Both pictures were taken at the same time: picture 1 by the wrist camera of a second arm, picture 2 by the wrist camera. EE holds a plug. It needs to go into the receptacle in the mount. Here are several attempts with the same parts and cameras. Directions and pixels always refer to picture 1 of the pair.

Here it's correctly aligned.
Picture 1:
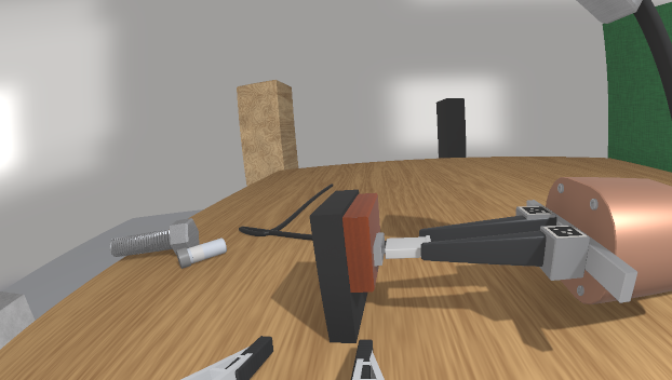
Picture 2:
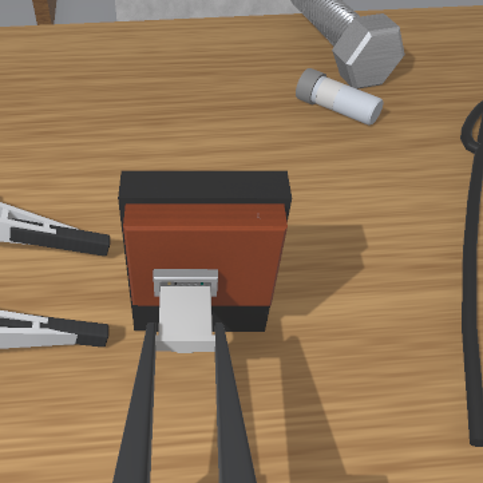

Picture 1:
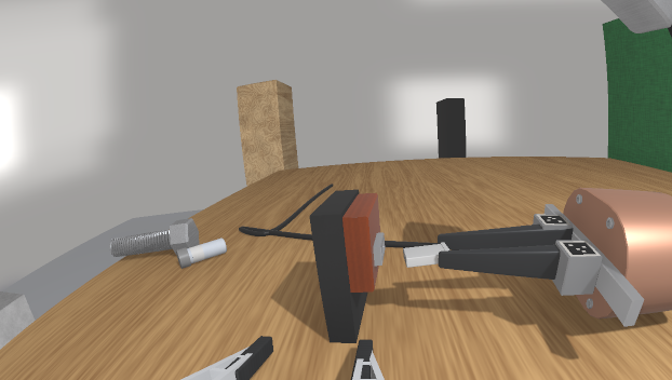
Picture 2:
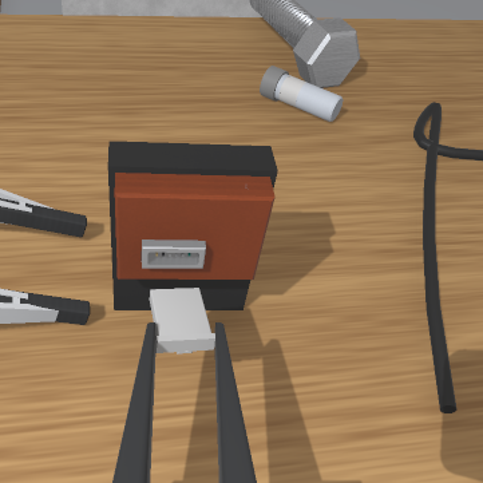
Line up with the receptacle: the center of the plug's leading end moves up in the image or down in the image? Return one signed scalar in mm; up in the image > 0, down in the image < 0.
+4.6
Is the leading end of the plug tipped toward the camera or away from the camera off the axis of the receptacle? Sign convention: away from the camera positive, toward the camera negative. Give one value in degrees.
-4.9
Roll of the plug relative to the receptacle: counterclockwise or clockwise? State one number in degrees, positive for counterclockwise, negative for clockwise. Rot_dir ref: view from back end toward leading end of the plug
-2.9

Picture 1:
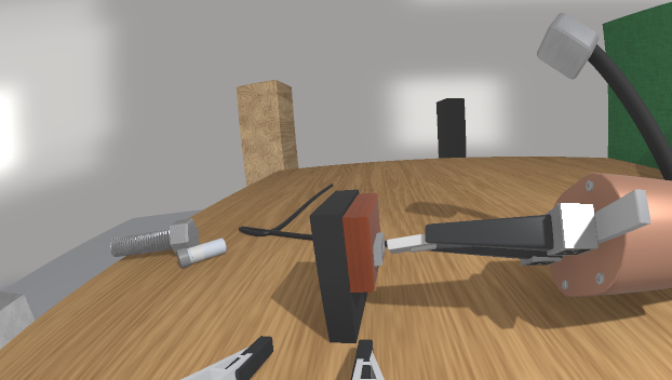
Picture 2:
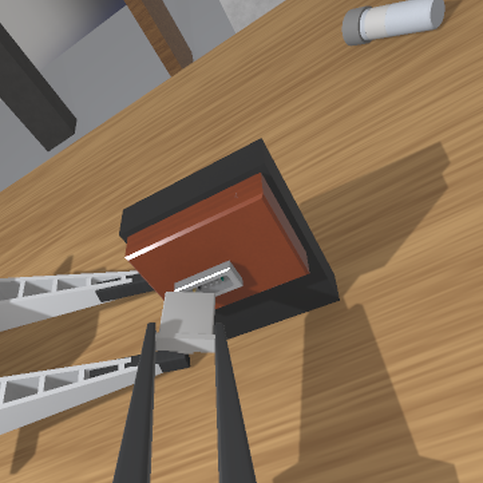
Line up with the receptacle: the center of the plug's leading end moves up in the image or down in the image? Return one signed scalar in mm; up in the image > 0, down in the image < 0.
-0.4
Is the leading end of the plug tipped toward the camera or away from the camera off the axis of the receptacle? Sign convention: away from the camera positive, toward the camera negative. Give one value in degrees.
+1.8
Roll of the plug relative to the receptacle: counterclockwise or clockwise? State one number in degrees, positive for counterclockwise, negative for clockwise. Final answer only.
-29.7

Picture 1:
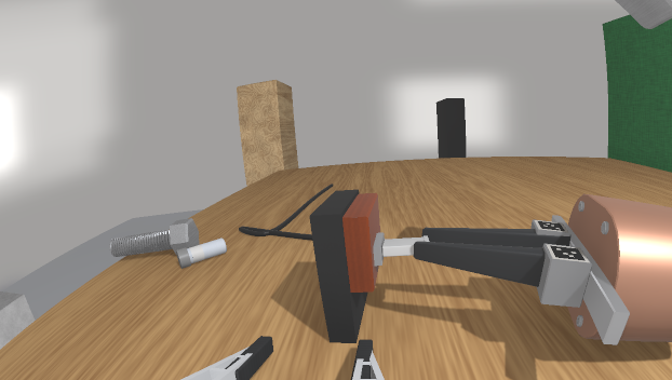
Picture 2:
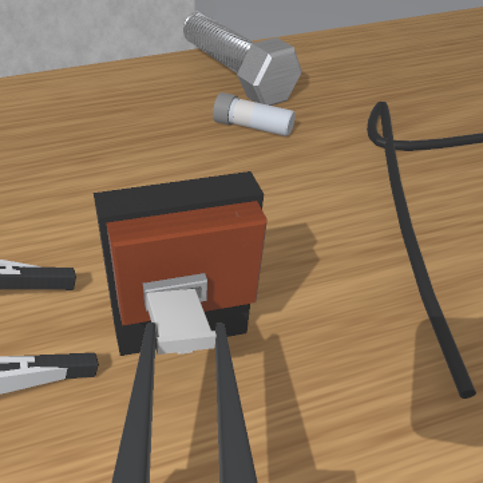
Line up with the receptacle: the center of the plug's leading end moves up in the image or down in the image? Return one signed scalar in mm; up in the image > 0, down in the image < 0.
-0.3
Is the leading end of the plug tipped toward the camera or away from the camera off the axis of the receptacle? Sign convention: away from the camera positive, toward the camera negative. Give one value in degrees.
-0.4
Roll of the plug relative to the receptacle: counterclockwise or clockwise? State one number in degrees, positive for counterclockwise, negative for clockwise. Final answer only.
-6.8
